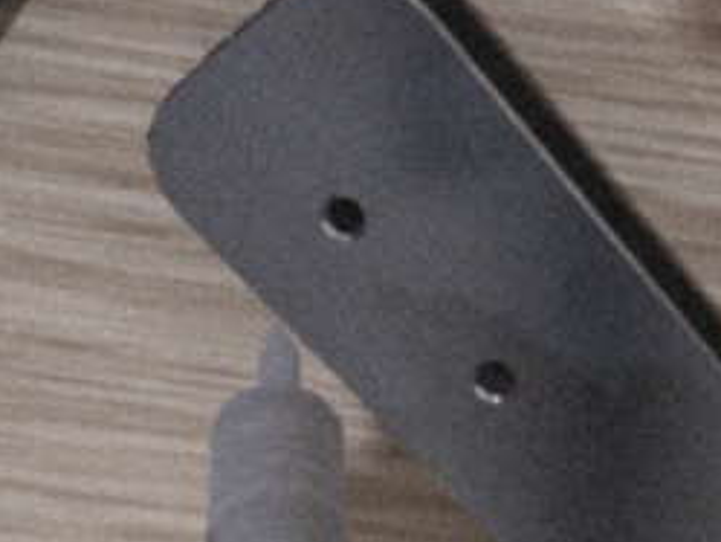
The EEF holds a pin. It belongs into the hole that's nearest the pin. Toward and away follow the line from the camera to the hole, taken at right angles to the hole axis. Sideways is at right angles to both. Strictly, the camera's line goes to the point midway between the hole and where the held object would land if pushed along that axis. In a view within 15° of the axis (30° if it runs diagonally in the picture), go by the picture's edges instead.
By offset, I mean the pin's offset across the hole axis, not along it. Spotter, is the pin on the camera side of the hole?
No

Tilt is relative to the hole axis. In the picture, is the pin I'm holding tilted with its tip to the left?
Yes

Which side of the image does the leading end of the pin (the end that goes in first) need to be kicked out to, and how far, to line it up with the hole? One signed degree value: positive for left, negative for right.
-14°

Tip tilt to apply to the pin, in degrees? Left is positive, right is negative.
-14°
